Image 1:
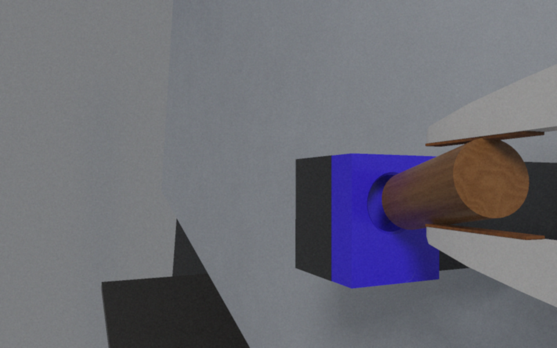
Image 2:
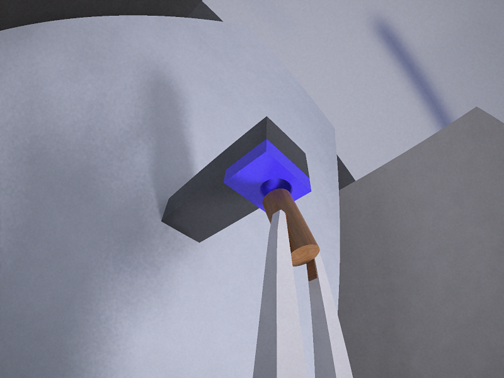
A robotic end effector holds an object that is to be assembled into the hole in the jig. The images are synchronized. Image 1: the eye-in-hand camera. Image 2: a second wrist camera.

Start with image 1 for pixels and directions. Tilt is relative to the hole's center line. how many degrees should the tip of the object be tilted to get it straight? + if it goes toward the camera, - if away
+16°
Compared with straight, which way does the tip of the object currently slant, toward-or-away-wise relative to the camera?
Away from the camera
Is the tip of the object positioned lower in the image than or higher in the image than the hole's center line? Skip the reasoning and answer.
Higher
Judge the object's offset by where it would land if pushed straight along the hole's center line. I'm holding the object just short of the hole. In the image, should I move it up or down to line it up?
down
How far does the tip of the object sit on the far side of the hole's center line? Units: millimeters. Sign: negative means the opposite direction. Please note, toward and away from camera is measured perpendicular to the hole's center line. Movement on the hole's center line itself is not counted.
0.5
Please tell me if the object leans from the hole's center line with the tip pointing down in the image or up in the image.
Down
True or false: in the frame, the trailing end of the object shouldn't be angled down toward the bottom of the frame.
False
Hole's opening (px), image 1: (392, 203)
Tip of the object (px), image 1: (409, 200)
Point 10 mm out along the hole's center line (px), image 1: (415, 204)
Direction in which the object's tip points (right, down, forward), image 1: [-0.14, 0.16, 0.98]
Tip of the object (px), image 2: (276, 200)
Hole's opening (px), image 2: (276, 190)
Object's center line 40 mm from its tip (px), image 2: (303, 255)
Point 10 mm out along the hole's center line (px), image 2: (276, 202)
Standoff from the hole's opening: 6.9 mm
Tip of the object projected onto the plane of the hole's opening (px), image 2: (276, 191)
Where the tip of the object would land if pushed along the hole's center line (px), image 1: (394, 199)
